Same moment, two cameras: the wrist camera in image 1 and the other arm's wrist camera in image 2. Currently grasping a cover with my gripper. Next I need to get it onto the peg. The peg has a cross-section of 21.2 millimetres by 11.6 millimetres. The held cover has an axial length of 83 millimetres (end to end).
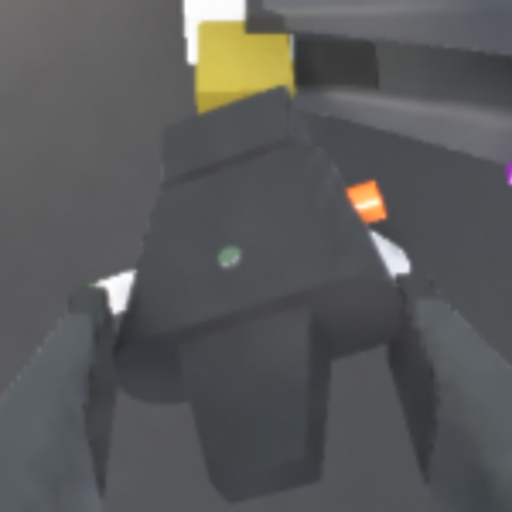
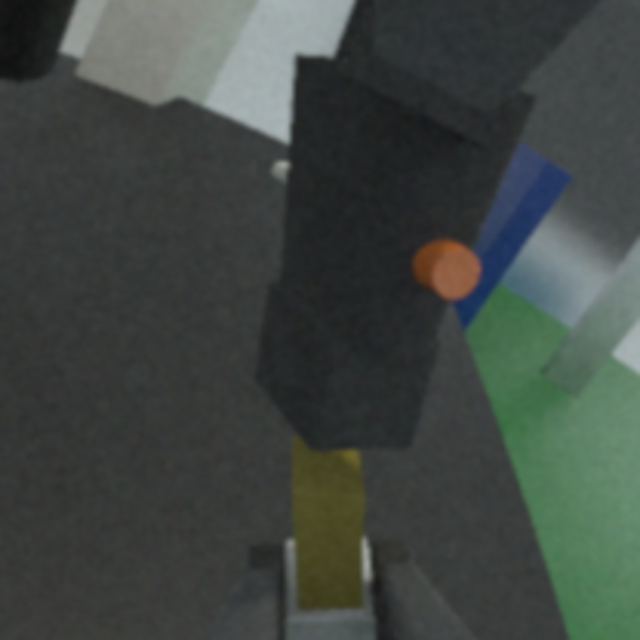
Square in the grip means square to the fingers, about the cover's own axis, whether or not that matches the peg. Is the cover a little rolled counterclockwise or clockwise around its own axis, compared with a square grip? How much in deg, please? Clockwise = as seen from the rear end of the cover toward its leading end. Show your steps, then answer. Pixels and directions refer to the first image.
Across its leading end, its midline runs from [178, 158] to [300, 115]
Square in the fingers, that would run from [172, 140] to [304, 134]
So it's rolled about 21° counterclockwise
So: 21 degrees counterclockwise
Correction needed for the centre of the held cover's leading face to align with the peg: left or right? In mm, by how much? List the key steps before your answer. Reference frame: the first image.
Leading end at [238, 137], peg at [245, 109]
Gap along the axis ≈ 9.0 mm
Pushed straight on, it lands at [236, 107]
Its miss has a component of 8.5 px left
Scale that way ≈ 4.55 px/mm
Offset = 8.5 / 4.55 = 1.9 mm
So: 1.9 mm right
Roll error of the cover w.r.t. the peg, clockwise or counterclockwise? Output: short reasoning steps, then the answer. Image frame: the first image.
Across its leading end, its midline runs from [178, 158] to [300, 115]
Matched to the peg, that would run from [172, 140] to [304, 134]
So it's rolled about 21° counterclockwise
So: counterclockwise
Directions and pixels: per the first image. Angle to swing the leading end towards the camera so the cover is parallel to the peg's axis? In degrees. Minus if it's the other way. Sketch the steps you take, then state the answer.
If it were straight, the cover would be seen about 48° from end-on
It's seen about 36° from end-on
Its rear end leans 48 - 36 = 12° towards the camera, so its leading end points away from the camera
So: +12
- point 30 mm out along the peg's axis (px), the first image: [252, 217]
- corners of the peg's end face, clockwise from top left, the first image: [196, 93], [294, 89], [292, 125], [198, 129]
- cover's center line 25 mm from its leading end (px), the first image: [244, 214]
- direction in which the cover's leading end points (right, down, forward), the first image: [-0.06, -0.77, 0.63]
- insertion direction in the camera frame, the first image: [-0.05, -0.88, 0.47]
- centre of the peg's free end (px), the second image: [325, 462]
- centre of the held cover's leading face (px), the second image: [329, 410]
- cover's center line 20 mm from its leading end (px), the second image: [352, 299]
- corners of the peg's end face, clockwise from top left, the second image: [292, 436], [355, 434], [364, 492], [291, 494]
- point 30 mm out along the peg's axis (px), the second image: [322, 294]
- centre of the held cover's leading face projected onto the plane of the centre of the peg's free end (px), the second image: [330, 457]
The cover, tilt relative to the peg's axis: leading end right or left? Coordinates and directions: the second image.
left
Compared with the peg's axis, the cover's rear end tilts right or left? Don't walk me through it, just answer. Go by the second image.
right
